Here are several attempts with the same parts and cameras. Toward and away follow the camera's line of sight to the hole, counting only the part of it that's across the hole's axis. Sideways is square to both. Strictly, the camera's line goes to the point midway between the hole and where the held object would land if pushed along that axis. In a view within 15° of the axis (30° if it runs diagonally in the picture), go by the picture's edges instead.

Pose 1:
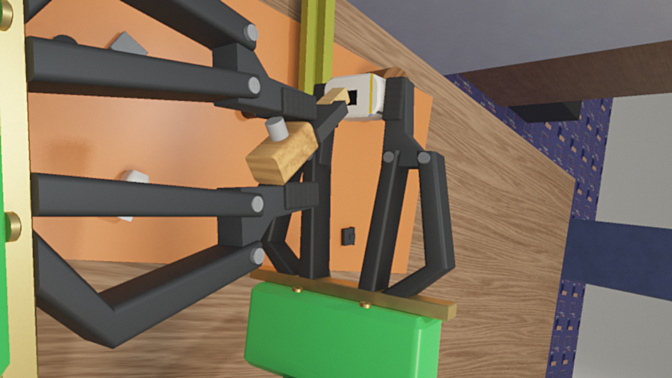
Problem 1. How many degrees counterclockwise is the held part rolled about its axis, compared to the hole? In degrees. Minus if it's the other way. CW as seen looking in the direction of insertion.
-2

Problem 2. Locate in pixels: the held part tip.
(342, 93)

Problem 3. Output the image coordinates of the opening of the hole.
(350, 97)

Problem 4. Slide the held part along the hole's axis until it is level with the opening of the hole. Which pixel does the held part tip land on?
(354, 97)

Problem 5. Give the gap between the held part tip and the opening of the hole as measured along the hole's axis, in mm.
11

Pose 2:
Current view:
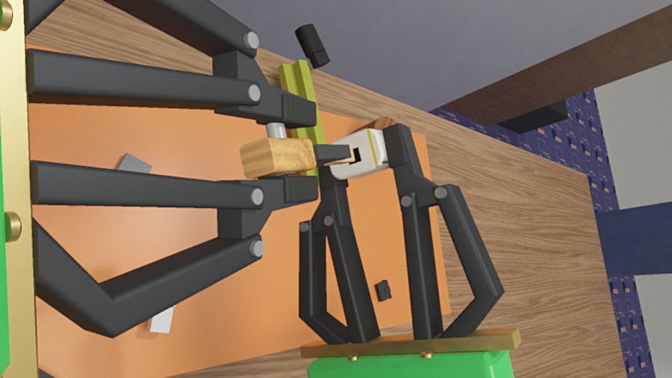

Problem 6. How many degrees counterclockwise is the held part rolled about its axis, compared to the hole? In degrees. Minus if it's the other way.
-4

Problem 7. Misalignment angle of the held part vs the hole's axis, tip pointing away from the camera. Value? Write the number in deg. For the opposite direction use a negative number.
0

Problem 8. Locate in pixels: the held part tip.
(348, 155)

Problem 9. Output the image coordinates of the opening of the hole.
(353, 156)

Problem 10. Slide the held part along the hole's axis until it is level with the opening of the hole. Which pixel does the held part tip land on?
(359, 155)

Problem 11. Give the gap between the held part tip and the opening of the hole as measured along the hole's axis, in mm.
10

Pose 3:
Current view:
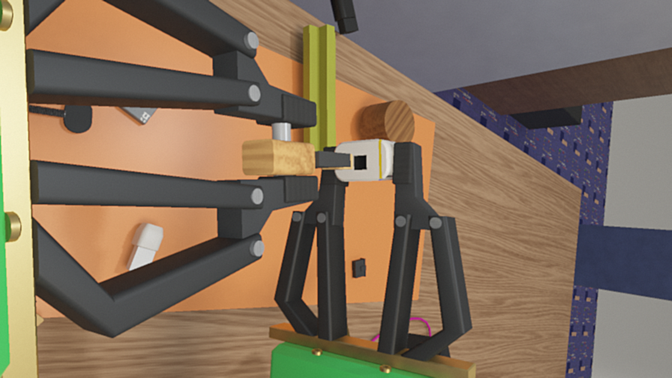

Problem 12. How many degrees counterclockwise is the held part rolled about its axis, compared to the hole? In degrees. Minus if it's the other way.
0

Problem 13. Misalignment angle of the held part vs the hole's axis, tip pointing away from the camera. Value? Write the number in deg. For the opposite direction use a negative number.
0

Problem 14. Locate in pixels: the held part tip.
(347, 162)

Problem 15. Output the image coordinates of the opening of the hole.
(360, 162)

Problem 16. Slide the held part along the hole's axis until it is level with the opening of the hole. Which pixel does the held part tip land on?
(360, 162)

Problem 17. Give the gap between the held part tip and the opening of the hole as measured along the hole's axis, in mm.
11

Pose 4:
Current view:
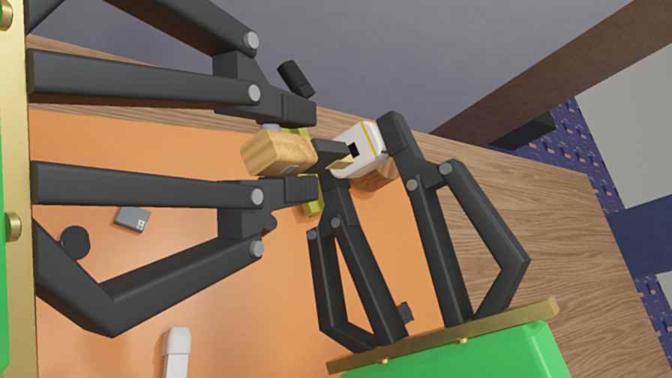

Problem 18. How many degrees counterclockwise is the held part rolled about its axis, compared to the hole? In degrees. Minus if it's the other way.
3

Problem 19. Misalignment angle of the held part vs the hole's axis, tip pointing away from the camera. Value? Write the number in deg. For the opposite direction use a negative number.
0

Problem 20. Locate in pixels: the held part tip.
(347, 159)

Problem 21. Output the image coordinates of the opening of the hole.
(351, 151)

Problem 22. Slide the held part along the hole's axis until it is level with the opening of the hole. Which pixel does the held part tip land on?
(354, 159)

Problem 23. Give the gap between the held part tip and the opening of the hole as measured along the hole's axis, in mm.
7

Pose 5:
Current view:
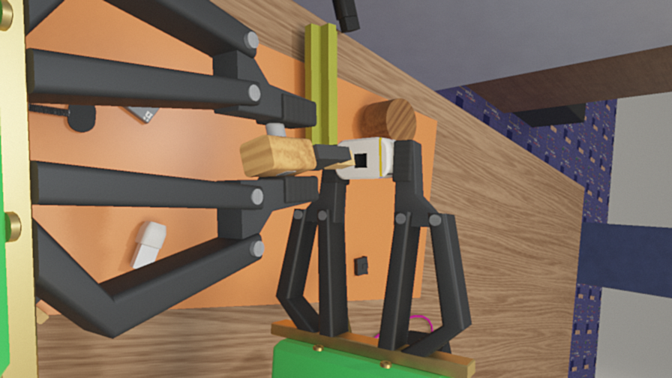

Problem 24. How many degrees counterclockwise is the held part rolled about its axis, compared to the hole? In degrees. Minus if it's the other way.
14

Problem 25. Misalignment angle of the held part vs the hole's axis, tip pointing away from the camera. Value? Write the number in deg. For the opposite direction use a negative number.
0

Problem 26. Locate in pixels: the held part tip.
(348, 159)

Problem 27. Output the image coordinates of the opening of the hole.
(360, 160)

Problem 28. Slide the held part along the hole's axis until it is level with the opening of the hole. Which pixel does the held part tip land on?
(362, 160)

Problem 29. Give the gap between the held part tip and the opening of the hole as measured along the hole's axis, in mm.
13

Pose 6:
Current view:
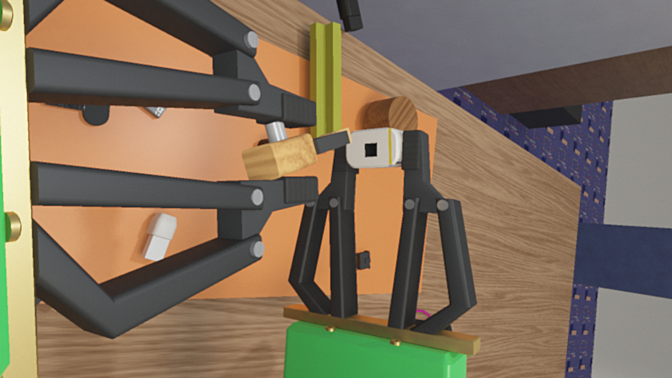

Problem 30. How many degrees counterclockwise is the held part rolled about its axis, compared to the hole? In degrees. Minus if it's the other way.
7

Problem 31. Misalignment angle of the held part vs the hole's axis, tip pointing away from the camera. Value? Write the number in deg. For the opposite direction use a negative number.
3

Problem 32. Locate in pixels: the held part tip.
(345, 136)

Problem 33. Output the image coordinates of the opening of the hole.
(370, 150)

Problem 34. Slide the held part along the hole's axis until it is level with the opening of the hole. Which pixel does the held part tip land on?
(371, 140)

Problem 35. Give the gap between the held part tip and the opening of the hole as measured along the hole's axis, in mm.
25

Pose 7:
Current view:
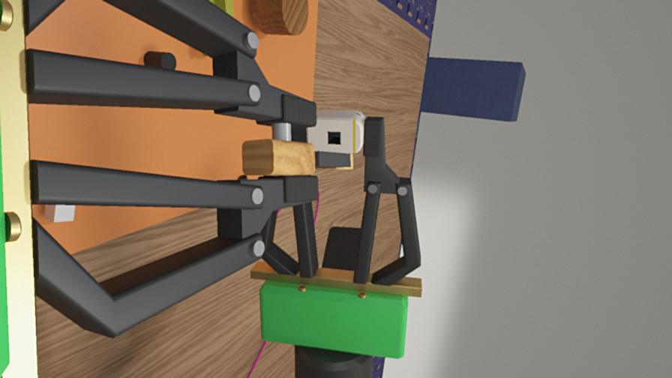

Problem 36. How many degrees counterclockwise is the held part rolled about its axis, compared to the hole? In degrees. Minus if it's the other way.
9

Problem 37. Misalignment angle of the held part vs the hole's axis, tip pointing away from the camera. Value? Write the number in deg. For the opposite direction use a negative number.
10

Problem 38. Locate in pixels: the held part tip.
(347, 162)

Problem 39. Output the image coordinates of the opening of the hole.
(334, 138)

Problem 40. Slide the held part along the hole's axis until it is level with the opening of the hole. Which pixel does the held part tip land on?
(357, 139)

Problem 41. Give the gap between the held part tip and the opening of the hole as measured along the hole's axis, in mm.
30

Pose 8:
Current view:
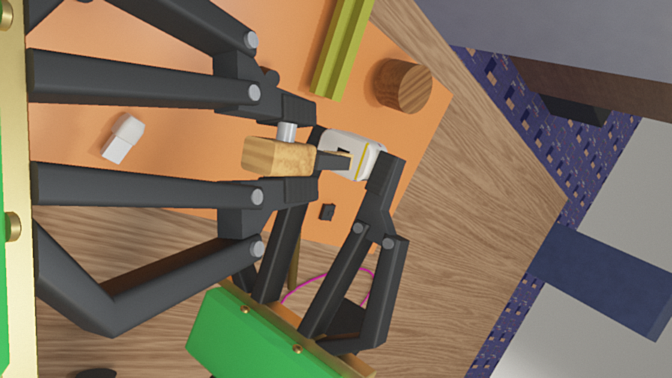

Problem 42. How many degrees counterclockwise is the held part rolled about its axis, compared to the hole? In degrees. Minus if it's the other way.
8

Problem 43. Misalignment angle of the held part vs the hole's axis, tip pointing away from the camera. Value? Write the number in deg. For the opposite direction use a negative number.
0

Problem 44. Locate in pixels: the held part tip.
(347, 160)

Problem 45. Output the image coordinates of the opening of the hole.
(341, 156)

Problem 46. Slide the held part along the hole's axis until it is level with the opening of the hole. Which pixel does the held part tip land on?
(352, 160)

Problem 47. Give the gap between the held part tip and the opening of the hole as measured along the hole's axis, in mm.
4
